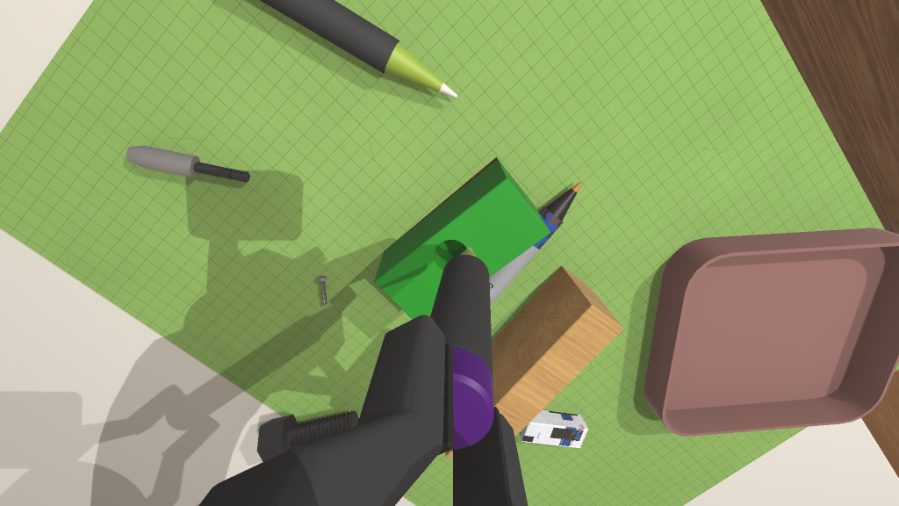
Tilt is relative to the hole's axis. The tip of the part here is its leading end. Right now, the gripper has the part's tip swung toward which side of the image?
Right

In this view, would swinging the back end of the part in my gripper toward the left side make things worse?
Yes

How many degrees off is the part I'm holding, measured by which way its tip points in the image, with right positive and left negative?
4°

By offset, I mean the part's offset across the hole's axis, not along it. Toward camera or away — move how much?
14 mm away from the camera.

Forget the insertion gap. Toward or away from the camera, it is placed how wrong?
Too much toward the camera

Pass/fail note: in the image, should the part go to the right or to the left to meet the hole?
To the left

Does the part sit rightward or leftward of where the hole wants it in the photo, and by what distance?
Rightward, 10 mm

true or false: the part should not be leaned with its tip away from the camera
true

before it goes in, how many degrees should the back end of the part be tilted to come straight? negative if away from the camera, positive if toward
-9°

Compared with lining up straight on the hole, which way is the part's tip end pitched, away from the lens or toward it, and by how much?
Away from the lens, 9°
